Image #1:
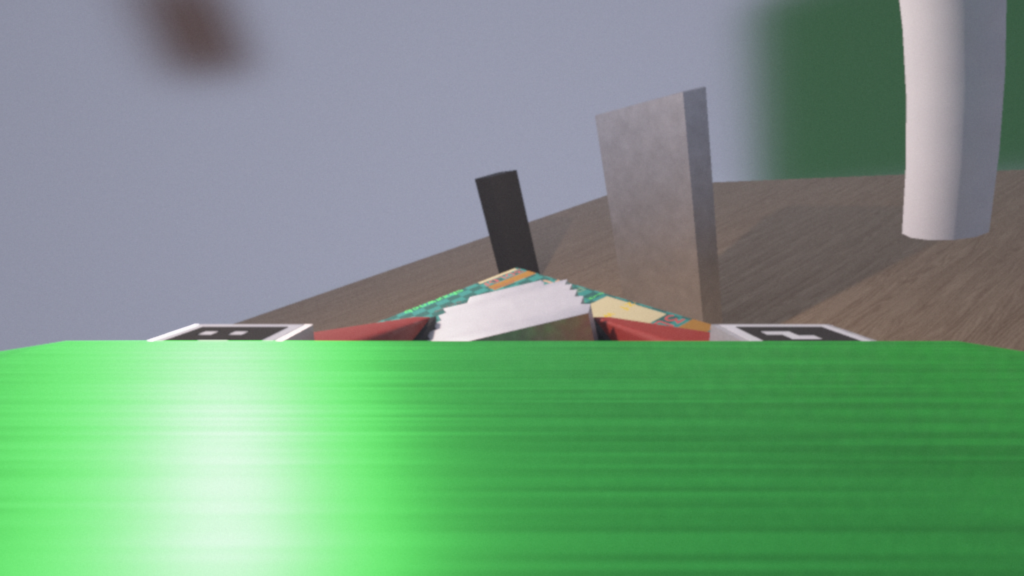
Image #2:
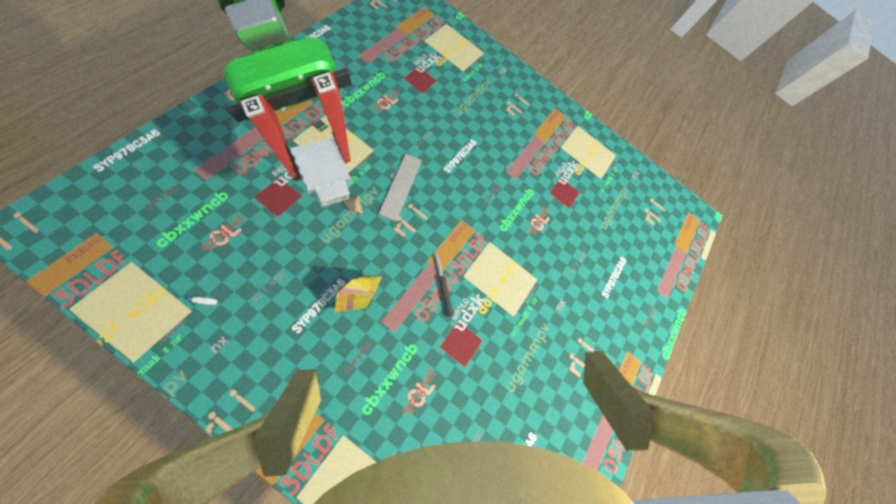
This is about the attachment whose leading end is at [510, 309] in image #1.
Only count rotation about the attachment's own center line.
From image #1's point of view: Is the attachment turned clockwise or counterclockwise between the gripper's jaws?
Counterclockwise
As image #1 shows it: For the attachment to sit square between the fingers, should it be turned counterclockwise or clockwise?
Clockwise
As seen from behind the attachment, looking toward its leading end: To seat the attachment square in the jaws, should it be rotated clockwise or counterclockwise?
Clockwise
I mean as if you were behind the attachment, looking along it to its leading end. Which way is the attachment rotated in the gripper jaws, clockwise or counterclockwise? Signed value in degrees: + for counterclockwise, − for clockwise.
14
